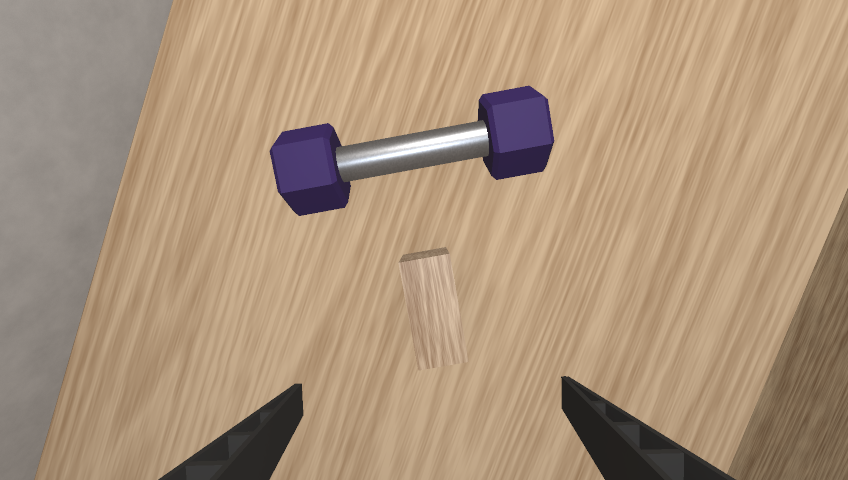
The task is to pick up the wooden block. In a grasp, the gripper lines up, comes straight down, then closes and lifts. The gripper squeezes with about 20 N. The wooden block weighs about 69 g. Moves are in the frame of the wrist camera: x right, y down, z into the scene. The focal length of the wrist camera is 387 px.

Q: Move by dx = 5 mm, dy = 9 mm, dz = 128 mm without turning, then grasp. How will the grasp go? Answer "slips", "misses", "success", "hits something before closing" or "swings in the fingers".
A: success

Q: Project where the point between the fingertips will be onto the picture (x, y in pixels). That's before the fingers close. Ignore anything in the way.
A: [434, 336]

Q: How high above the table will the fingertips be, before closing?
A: 18 mm

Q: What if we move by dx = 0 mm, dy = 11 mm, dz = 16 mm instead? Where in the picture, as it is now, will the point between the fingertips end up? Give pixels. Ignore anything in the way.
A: [430, 407]
